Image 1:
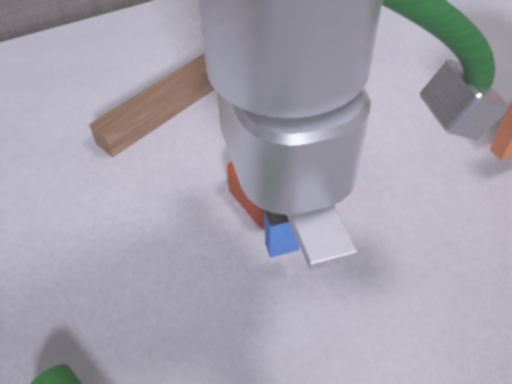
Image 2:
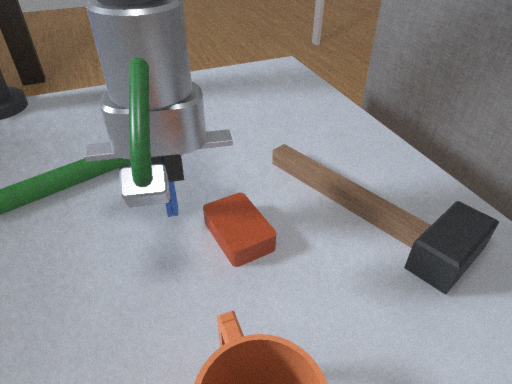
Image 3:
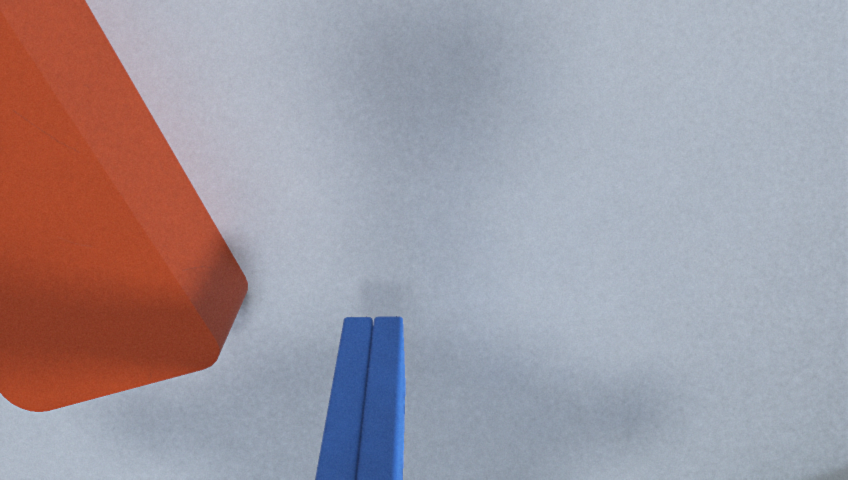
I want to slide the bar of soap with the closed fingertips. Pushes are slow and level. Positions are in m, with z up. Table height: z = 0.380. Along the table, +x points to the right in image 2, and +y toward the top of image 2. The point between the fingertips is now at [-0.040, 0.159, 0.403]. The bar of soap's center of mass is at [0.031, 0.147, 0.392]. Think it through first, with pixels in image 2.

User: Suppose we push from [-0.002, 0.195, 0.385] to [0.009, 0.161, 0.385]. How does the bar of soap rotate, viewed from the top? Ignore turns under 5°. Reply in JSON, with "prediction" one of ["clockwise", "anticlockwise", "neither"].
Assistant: Center of mass: [238, 227]
Path: [212, 201] to [219, 222]
Looking along the push, its line passes 0.017 m right of the center of mass.
Pushing on the right turns it counterclockwise.
Answer: {"prediction": "anticlockwise"}
